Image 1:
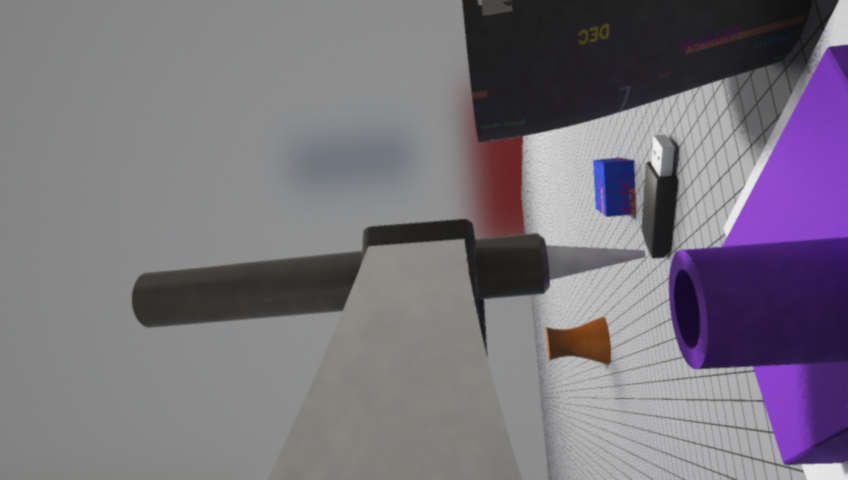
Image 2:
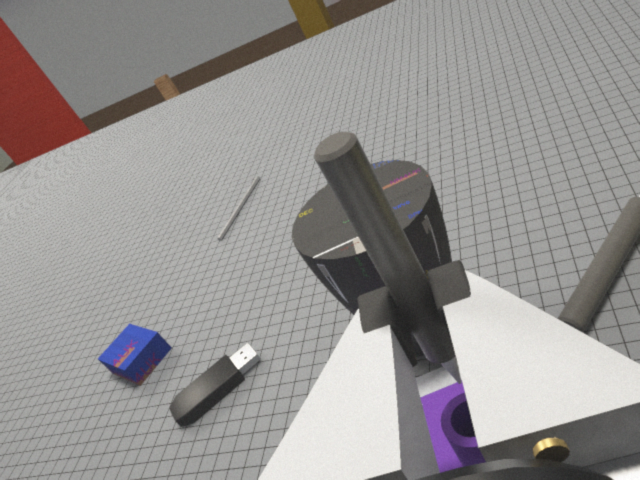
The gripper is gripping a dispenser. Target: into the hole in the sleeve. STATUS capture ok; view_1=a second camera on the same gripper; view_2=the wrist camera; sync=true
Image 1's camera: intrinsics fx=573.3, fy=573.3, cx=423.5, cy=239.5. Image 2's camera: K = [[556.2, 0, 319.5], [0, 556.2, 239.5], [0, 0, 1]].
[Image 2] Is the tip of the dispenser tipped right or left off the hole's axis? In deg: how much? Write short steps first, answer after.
Tip at [459, 382]
50 mm back along its center line: [398, 266]
If it were straight, that would be at [400, 264]
The difference has a component of 3.1 px left
At about 4.03 px/mm, that's 3.1 / 4.03 = 0.8 mm
Its tail end leans asin(0.8 / 50) = 1° that way, so its tip points right
=> Right, 1°

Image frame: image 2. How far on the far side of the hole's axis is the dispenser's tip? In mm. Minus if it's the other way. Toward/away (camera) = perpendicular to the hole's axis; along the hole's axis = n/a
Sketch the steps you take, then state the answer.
Image 2: tip at [459, 382], hole at [471, 418]
Image 1: tip at [644, 253], hole at [686, 308]
Let g be the gap along the axis, d the offset away from image 2's camera, and s the offset to the right in image 2
s ≈ 1.8 mm
In image 2 it looks 10.3 mm out along the axis: 0.58 g + 0.82 d - 0.01 s = 10.3
In image 1 it looks 5.1 mm out along the axis: 0.96 g + 0.12 d - 0.25 s = 5.1
Solving: g = 4.6 mm, d = 9.3 mm
=> 9.3

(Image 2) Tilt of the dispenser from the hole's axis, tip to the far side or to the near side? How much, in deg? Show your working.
If it were straight, the dispenser would be seen about 39° from end-on
It's seen about 38° from end-on
Its tail end leans 39 - 38 = 1° to the near side, so its tip points to the far side
=> Far side, 1°
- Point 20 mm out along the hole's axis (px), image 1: [553, 317]
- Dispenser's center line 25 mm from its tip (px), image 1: [489, 268]
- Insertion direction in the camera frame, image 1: [0.99, -0.08, -0.14]
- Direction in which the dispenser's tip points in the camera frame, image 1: [0.98, -0.10, -0.14]
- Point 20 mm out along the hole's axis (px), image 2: [450, 376]
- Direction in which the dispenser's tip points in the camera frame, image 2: [0.44, 0.71, 0.54]
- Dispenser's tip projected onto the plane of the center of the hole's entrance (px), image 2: [464, 391]
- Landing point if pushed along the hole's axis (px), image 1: [673, 251]

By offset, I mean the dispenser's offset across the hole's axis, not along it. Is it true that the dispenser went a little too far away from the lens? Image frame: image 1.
Yes

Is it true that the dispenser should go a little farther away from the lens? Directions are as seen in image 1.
No

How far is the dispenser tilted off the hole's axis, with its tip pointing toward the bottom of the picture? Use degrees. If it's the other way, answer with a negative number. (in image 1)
-1
